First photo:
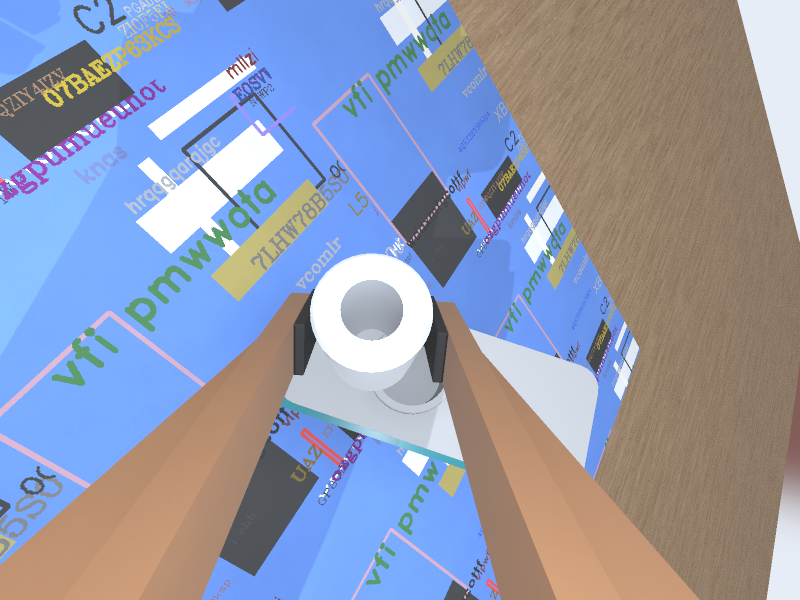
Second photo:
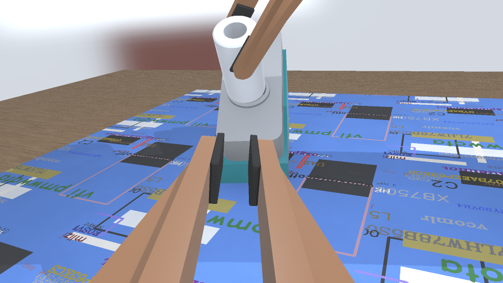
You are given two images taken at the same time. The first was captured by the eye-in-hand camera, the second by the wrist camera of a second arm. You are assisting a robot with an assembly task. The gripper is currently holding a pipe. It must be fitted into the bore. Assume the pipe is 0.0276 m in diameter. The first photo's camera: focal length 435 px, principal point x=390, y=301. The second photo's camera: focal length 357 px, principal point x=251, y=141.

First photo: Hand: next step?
Shift the pipe 0.0155 m right and 0.0034 m down in the image. Then slide it straight in.

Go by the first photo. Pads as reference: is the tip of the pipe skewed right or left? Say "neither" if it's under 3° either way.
neither
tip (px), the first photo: x=371, y=349
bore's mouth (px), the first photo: x=412, y=368
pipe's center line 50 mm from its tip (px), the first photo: x=371, y=311
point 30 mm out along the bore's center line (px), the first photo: x=421, y=355
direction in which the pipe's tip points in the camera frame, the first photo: [-0.04, 0.28, 0.96]
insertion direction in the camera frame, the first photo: [-0.05, 0.28, 0.96]
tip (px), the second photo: x=246, y=87
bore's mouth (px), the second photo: x=248, y=89
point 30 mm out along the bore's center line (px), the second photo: x=243, y=61
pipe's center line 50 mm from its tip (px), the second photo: x=235, y=32
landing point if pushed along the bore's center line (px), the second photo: x=249, y=105
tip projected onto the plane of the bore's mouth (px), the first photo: x=371, y=358

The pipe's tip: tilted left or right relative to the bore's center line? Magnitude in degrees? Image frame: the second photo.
0°

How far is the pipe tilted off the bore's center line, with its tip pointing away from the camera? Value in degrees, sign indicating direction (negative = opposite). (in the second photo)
0

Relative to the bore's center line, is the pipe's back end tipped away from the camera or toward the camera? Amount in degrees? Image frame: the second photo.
0°
